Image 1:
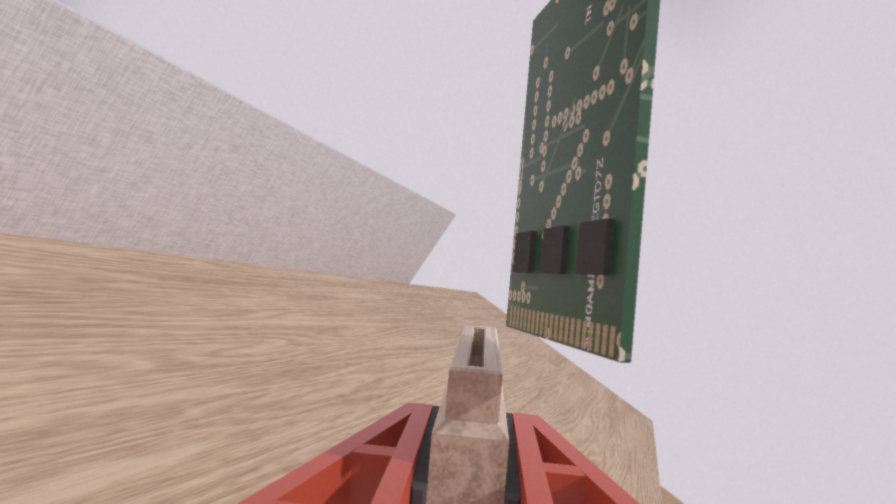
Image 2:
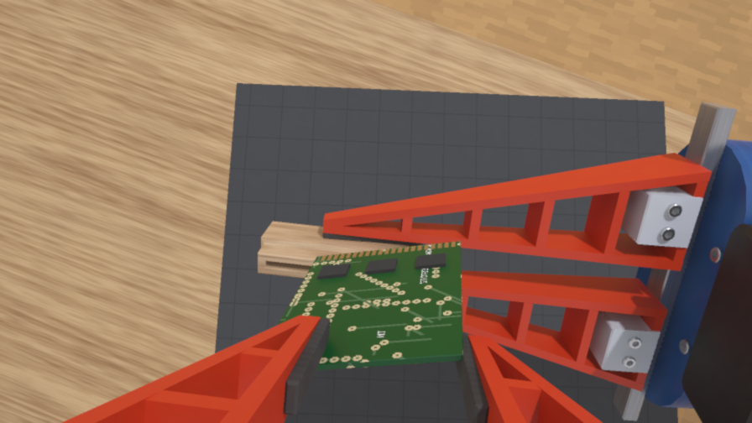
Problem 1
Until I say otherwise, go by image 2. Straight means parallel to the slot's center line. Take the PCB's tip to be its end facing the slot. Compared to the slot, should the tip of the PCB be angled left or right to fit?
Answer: Left.
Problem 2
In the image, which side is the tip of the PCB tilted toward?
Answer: Right
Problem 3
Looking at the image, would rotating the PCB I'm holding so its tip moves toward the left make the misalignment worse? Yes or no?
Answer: No
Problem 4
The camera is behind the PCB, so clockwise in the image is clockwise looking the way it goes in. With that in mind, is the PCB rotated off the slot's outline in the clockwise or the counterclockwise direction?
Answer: It's rotated off in the counterclockwise direction.
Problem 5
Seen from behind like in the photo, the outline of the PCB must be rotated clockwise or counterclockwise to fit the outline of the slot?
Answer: clockwise
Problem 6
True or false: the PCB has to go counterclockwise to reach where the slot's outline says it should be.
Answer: False.
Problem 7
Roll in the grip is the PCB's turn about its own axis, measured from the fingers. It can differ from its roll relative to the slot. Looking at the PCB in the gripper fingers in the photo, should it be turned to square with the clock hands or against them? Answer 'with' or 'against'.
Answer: with
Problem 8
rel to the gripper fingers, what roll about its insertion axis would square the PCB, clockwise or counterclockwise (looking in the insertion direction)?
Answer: clockwise
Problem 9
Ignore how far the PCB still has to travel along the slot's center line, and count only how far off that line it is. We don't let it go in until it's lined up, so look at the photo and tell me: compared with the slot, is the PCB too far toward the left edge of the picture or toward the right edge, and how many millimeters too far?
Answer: Toward the right edge, 14.3 mm
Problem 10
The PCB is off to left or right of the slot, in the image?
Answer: Right
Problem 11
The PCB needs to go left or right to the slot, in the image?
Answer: Left
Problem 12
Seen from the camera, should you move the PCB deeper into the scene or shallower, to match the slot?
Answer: Deeper
